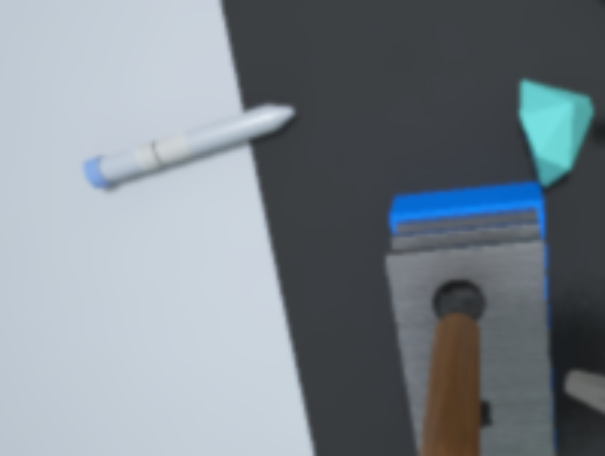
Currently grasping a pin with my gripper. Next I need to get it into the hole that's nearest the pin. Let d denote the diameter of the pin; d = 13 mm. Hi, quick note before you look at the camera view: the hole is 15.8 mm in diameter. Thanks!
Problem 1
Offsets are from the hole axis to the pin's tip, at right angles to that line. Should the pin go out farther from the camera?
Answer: No
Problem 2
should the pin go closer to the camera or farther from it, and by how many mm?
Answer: closer to the camera, 3.5 mm
